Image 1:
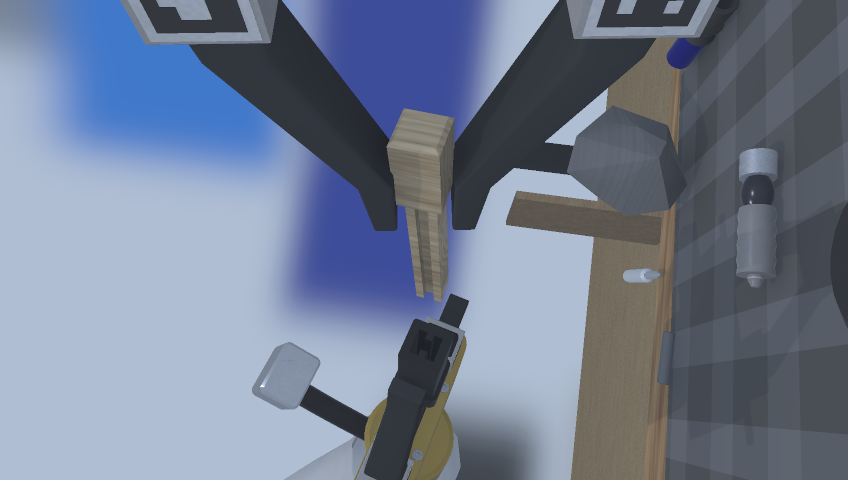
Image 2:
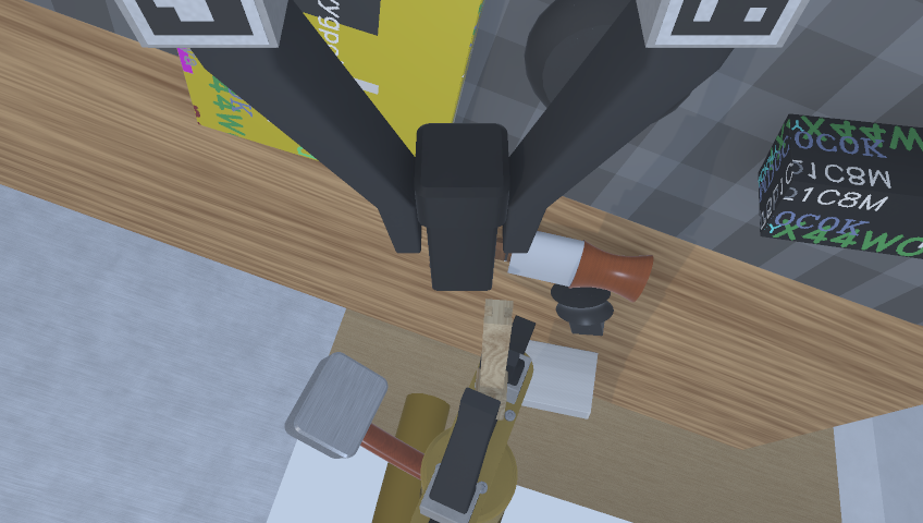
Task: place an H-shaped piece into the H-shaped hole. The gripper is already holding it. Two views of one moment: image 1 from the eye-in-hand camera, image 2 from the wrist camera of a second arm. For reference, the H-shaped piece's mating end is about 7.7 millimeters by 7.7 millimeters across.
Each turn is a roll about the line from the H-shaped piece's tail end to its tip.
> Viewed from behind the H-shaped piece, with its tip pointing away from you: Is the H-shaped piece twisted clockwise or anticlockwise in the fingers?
Clockwise

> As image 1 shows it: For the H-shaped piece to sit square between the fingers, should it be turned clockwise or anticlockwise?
Anticlockwise

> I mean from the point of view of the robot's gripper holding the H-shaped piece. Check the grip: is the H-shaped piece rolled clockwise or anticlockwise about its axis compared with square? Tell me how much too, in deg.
Clockwise, 18 degrees
